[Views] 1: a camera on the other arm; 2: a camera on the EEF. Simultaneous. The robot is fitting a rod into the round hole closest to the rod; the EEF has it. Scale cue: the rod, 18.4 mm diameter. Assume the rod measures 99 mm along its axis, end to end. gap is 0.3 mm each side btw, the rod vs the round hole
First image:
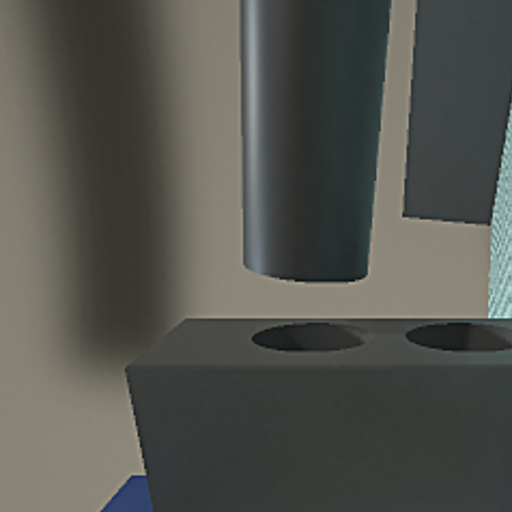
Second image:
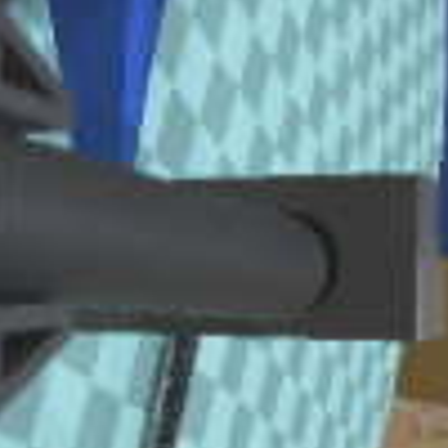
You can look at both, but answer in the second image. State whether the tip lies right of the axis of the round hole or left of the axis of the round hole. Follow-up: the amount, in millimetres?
right, 0.6 mm

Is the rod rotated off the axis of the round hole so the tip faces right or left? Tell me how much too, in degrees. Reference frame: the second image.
right, 6 deg

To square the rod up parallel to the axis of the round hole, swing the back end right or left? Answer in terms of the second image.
right

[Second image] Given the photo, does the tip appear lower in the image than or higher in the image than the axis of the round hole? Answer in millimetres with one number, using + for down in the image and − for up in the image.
0.9

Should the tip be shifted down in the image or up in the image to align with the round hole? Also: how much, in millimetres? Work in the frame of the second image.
up, 0.9 mm

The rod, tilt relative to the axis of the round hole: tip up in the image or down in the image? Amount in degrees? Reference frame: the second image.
down, 3 deg
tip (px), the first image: (306, 268)
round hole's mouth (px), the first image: (313, 336)
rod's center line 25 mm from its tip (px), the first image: (313, 62)
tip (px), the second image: (276, 268)
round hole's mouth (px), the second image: (287, 263)
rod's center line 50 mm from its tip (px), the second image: (146, 243)
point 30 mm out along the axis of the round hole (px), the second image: (239, 261)
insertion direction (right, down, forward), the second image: [0.38, 0.01, 0.93]
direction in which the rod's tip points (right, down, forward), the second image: [0.46, 0.06, 0.88]
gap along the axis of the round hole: 9.9 mm
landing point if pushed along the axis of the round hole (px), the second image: (290, 268)
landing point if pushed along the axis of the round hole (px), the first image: (309, 335)

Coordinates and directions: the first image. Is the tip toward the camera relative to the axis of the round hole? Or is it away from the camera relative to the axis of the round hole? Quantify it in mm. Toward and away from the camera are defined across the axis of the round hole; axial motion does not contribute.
away, 0.9 mm
